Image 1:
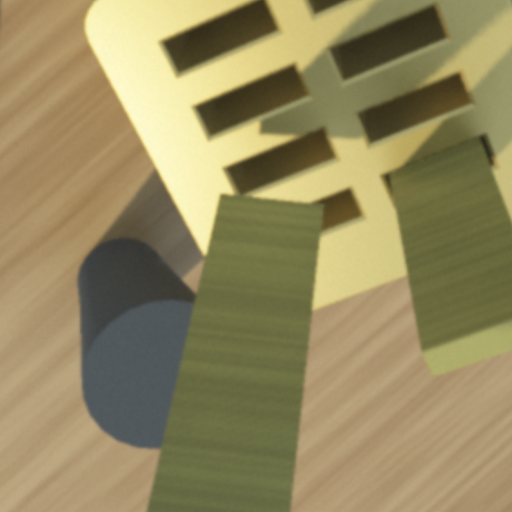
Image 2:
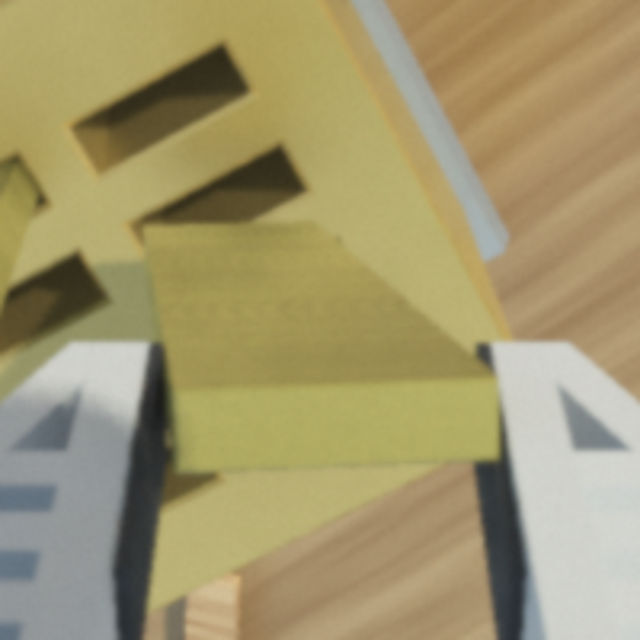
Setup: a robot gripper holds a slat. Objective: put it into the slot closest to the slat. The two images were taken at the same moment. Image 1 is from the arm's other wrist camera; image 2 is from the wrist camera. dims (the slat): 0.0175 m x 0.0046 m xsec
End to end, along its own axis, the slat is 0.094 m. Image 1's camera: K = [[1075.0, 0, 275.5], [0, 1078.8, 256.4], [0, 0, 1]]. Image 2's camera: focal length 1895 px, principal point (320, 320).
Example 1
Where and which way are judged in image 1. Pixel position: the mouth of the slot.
(280, 164)

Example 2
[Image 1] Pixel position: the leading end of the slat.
(271, 208)

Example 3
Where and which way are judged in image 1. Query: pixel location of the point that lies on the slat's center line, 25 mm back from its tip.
(253, 311)

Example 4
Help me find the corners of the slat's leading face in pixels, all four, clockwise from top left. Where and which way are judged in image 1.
(219, 192), (324, 203), (321, 224), (219, 213)

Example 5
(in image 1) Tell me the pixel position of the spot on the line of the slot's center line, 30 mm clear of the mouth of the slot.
(278, 241)

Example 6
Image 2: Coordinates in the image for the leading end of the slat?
(229, 245)

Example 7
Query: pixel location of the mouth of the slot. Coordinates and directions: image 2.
(218, 210)

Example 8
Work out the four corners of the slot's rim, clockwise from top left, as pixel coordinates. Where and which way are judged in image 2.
(128, 226), (280, 145), (308, 193), (156, 273)

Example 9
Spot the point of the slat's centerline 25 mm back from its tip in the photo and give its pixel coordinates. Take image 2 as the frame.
(246, 274)

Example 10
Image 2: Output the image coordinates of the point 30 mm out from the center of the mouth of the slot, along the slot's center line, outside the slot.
(215, 304)

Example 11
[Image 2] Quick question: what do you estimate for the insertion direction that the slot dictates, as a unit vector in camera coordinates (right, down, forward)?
[-0.04, -0.35, 0.93]

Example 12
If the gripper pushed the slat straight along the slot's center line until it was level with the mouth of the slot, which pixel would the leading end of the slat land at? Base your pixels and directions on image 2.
(230, 199)

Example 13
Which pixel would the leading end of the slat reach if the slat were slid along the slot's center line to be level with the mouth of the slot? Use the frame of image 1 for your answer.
(272, 169)

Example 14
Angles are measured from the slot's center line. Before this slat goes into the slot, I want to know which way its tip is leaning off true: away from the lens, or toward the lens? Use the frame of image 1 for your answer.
Toward the lens

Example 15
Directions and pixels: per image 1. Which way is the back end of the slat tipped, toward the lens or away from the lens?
Away from the lens

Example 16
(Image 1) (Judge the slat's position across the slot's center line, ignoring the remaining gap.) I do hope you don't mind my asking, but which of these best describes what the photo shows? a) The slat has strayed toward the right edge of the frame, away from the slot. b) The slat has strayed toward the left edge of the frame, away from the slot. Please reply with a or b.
b

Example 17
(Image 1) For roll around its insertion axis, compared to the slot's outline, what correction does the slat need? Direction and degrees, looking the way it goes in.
Counterclockwise 28°

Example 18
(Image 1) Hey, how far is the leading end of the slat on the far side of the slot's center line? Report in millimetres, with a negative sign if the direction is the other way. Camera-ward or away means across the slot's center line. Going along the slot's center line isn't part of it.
+1.2

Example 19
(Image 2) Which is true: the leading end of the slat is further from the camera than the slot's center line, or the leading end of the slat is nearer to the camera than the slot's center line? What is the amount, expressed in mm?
1.3 mm nearer

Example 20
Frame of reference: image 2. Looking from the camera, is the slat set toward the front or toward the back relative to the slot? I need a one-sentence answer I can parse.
It is set toward the front.

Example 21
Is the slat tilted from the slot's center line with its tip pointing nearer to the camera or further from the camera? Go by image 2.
further

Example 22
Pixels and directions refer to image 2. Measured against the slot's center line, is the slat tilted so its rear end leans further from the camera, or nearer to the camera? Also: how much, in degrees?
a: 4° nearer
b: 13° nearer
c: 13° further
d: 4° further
b
